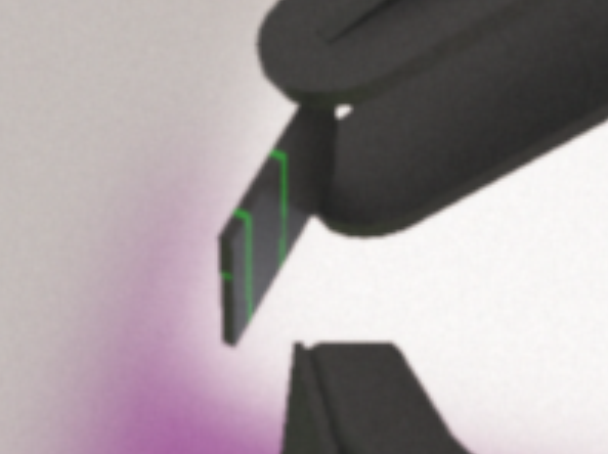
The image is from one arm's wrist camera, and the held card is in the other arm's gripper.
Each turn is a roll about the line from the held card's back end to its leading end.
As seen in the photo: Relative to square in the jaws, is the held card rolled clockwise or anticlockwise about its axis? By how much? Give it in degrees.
12° clockwise
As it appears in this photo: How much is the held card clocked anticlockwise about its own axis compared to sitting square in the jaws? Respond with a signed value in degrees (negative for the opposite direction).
-12
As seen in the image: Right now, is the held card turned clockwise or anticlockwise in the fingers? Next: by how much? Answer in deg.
12° clockwise
